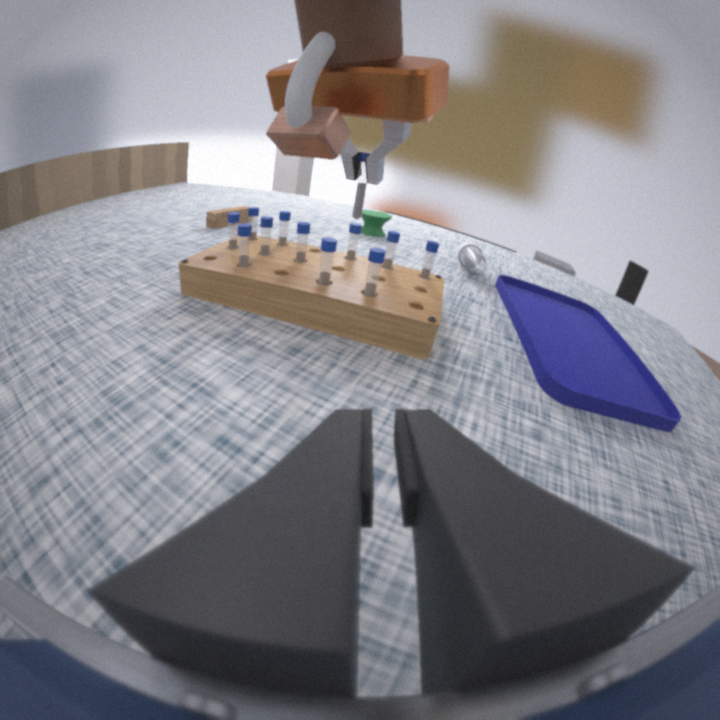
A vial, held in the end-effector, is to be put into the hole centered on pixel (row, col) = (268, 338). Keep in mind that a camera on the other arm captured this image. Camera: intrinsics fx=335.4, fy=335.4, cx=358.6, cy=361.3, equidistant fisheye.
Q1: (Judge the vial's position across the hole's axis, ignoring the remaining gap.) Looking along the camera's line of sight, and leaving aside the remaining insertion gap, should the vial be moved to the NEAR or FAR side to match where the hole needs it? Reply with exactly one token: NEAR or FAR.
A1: NEAR
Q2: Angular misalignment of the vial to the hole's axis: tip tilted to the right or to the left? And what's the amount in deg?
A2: right, 0.2°
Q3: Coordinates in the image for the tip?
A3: (356, 220)
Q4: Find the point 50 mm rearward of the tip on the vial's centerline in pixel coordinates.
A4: (366, 158)
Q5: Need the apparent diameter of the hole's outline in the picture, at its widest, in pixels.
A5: 14 px
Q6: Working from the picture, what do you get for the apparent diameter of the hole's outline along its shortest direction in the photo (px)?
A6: 4 px
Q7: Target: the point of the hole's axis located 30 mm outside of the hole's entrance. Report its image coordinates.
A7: (344, 231)
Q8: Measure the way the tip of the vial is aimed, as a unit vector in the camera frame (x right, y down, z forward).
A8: [-0.15, 0.81, 0.57]
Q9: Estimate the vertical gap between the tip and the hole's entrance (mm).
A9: 36 mm
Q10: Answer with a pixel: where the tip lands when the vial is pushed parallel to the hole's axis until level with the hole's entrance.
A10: (349, 262)
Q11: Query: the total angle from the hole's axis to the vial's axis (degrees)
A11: 0.2°
